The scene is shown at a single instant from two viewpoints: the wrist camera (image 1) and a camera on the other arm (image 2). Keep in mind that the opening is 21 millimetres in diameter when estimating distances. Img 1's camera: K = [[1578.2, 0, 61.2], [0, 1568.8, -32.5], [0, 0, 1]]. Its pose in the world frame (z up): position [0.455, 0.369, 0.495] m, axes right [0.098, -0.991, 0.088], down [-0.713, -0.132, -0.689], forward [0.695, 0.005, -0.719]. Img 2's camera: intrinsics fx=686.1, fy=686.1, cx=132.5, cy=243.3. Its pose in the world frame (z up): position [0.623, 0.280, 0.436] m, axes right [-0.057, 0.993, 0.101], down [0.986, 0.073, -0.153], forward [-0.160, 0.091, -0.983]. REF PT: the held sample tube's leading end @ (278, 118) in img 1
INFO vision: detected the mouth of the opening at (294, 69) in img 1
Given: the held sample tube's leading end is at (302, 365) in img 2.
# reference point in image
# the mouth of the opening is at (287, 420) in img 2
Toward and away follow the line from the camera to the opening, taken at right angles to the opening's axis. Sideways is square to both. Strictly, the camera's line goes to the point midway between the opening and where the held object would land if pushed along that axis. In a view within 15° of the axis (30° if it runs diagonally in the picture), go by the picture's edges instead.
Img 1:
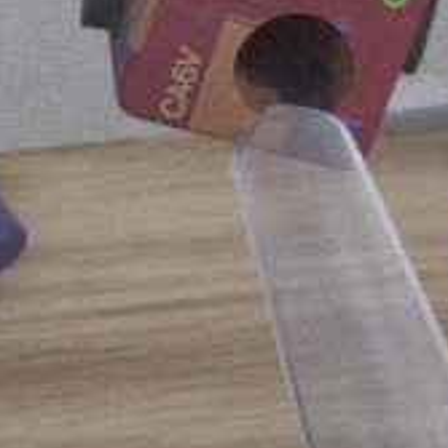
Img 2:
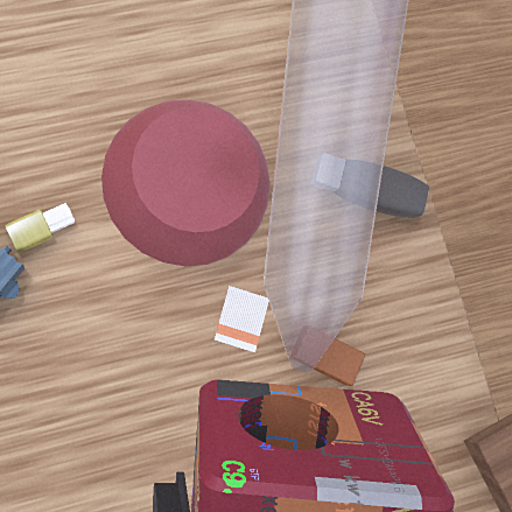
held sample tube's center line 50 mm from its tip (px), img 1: (331, 266)
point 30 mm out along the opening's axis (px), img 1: (324, 143)
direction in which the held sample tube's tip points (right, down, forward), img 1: [-0.02, -0.32, 0.95]
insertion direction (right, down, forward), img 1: [-0.02, -0.32, 0.95]
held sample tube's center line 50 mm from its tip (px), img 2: (332, 132)
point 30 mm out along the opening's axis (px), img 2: (303, 289)
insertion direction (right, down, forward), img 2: [-0.03, 0.95, 0.32]
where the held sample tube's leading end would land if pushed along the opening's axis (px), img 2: (297, 407)
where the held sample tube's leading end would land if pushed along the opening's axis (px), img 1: (269, 93)
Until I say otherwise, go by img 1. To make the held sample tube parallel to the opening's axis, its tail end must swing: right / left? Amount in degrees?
0.0°
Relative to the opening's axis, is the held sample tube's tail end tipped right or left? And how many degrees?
0.0°
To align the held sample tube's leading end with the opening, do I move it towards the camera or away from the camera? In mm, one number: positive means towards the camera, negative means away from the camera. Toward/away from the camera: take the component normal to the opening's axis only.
3
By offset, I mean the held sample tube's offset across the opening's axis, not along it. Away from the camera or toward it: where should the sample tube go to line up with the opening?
Toward it
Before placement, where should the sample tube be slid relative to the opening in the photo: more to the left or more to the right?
It should be slid more to the right.
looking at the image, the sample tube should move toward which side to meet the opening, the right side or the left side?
the right side
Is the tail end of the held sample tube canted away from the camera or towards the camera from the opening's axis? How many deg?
towards, 0.4°
